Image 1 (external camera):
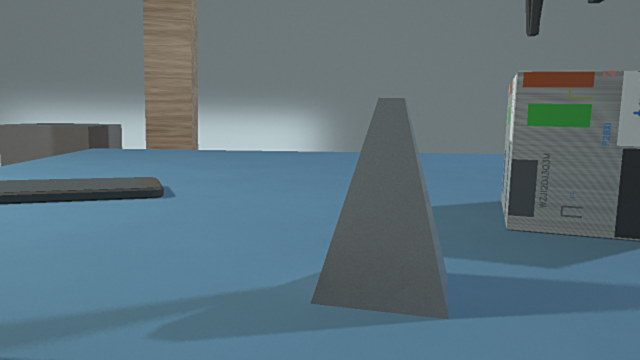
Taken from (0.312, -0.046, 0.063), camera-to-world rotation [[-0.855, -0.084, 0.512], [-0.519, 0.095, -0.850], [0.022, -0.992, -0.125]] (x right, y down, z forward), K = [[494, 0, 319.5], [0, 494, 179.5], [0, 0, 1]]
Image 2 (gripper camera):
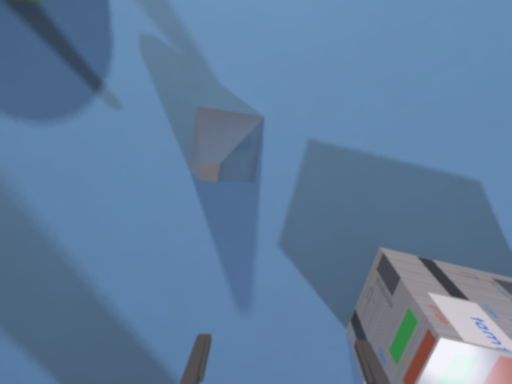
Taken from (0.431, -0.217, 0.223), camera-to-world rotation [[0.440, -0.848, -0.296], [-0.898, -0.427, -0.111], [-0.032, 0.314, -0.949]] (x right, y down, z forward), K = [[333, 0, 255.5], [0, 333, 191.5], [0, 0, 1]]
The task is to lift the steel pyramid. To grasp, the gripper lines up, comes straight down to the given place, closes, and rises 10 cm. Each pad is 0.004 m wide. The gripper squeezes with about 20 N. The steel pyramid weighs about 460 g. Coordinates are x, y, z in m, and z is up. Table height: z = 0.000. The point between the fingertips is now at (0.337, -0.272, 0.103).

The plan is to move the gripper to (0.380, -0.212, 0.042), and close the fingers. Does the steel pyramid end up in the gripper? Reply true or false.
true

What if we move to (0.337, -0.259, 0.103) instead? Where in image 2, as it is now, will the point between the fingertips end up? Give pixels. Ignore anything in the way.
(255, 328)

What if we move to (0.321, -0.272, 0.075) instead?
(266, 322)

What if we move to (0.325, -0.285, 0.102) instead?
(294, 366)
